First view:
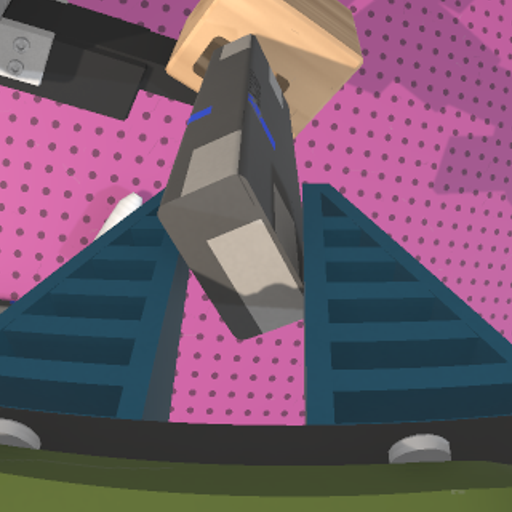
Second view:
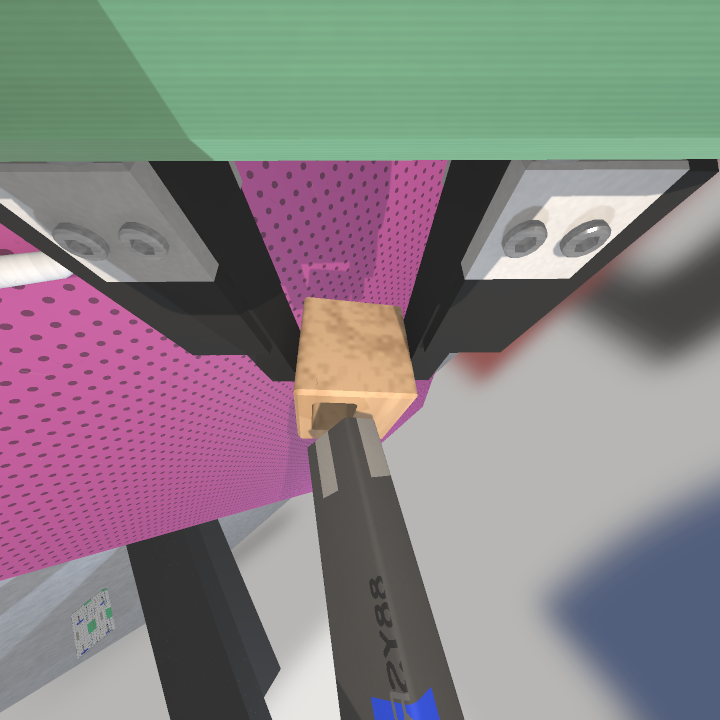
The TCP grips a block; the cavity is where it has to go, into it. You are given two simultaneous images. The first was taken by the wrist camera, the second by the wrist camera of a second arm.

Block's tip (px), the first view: x=251, y=81
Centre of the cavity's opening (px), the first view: x=241, y=76
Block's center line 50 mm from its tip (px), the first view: x=246, y=154
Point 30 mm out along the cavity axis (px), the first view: x=231, y=136
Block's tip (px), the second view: x=339, y=434
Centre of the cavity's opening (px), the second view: x=332, y=418
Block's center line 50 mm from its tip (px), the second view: x=386, y=658
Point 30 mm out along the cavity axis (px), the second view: x=330, y=526
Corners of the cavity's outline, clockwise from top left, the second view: x=312, y=402, x=358, y=403, x=347, y=430, x=311, y=429
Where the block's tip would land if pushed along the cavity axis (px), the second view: x=339, y=420
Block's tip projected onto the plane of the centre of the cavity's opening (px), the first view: x=252, y=73
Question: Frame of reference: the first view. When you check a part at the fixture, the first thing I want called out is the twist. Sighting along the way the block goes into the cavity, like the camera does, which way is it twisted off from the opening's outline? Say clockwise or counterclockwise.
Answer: clockwise
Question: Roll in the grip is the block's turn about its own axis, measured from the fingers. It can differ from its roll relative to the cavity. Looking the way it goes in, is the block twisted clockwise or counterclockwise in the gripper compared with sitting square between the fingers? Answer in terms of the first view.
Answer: It's twisted counterclockwise in the gripper.
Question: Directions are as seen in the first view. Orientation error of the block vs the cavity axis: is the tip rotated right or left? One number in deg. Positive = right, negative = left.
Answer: -1
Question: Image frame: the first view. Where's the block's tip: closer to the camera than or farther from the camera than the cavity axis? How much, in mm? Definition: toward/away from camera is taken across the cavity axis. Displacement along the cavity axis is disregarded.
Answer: Closer, 2 mm
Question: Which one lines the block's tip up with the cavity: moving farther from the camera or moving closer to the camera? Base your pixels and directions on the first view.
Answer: Farther
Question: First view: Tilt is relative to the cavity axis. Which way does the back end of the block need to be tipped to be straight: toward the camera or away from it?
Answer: The back end needs to be tipped away from the camera.
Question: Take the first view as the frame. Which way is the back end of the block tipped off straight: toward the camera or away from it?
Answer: The back end is tipped toward the camera.
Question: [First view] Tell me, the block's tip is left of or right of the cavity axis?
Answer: Right
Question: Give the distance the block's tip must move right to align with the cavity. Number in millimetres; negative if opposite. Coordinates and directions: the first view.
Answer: -3
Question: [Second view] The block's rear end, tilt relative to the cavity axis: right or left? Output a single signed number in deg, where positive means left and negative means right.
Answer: -11
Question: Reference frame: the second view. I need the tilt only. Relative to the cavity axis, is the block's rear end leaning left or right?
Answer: Right
